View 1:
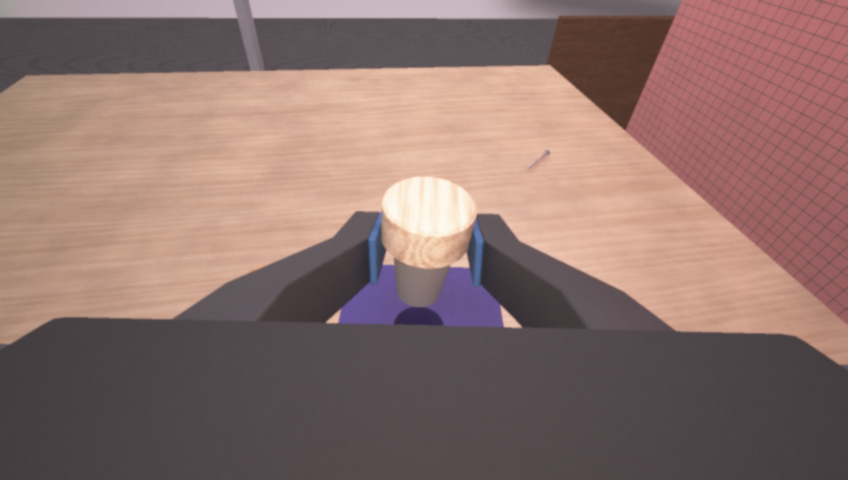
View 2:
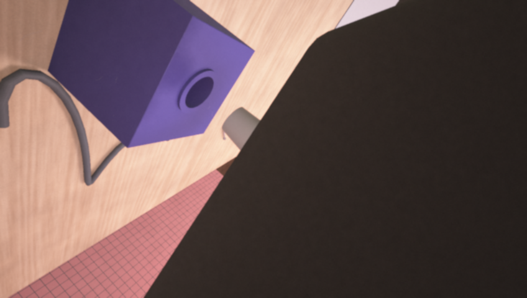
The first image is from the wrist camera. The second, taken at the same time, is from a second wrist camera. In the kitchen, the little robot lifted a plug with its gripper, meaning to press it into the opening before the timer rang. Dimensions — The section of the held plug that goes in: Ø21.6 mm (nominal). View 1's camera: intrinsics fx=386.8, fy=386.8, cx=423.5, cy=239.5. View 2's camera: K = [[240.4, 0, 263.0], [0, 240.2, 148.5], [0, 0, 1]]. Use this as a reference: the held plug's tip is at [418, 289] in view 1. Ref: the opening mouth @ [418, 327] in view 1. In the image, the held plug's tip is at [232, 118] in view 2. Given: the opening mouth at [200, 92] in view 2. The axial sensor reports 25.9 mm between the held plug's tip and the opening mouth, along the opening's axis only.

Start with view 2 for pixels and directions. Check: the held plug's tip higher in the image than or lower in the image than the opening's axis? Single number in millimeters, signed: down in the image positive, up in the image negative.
-1.0

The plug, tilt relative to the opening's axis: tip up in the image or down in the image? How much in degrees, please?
up, 2 deg
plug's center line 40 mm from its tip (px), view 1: [429, 208]
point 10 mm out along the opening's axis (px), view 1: [419, 313]
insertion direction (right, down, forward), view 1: [-0.05, 0.73, 0.68]
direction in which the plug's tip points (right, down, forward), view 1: [-0.10, 0.73, 0.67]
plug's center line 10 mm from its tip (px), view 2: [245, 130]
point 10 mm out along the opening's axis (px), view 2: [212, 103]
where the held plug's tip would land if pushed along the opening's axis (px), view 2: [200, 91]
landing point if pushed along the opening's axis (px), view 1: [416, 326]

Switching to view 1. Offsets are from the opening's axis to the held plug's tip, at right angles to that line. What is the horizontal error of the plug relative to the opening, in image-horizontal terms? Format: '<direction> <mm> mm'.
left 1.0 mm

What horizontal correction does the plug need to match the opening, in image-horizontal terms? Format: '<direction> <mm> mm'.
right 1.0 mm
